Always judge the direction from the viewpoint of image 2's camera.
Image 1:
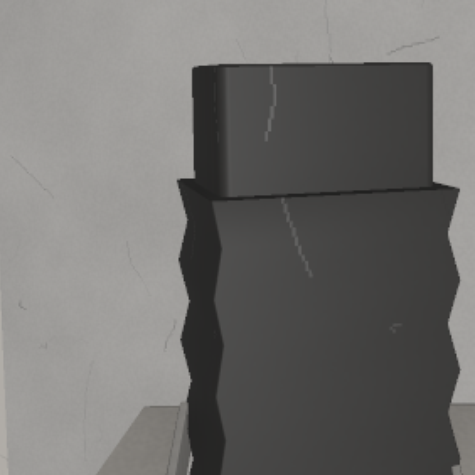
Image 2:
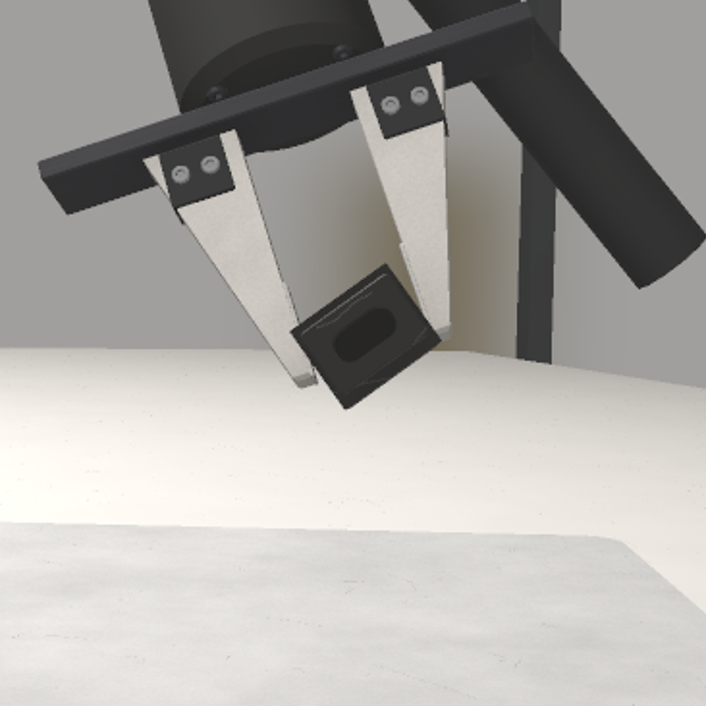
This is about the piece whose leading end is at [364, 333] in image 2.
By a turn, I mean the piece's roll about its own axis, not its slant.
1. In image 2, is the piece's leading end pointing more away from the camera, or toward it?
Toward
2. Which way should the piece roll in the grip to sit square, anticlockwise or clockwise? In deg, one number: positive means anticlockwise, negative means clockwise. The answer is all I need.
-17
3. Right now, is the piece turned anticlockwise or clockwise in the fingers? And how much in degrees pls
Anticlockwise, 17°
